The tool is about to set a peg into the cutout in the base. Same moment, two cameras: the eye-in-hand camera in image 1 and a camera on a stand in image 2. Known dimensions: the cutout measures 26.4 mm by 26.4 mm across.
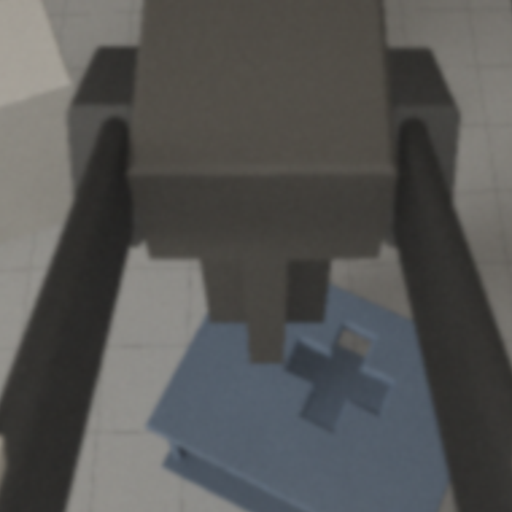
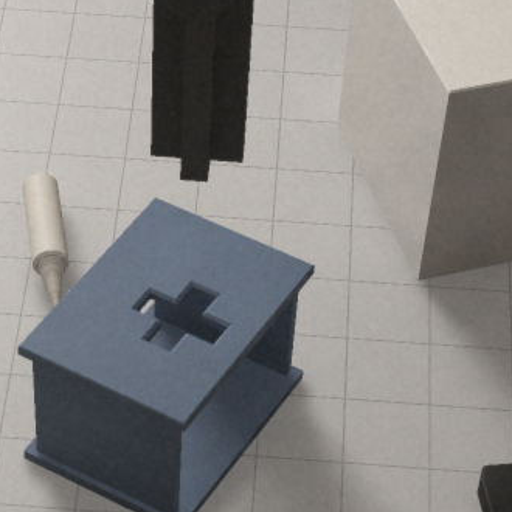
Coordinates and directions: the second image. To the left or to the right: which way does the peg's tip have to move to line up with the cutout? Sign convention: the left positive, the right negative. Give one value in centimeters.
0.28
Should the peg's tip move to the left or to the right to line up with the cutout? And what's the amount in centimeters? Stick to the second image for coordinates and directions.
0.28 cm left
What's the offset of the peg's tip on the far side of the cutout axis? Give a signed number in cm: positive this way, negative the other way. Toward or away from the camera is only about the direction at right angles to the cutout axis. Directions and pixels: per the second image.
1.87
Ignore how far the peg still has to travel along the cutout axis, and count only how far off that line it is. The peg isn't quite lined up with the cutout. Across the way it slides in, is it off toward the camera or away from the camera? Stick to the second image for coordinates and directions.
away
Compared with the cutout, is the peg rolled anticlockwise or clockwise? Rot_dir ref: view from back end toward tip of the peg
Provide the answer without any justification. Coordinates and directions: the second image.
Anticlockwise
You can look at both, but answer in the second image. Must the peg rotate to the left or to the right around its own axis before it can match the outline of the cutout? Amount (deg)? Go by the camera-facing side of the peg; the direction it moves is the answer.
26° left
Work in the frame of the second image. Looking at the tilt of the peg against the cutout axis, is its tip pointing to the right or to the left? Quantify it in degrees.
0°
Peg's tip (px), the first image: [267, 307]
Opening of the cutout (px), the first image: [339, 375]
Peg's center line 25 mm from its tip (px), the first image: [266, 264]
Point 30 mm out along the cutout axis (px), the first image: [346, 337]
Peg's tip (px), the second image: [197, 152]
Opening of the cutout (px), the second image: [181, 316]
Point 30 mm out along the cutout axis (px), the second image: [184, 239]
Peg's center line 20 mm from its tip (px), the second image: [200, 94]
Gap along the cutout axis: 4.56 cm
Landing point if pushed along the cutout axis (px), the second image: [192, 271]
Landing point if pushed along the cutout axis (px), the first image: [267, 369]
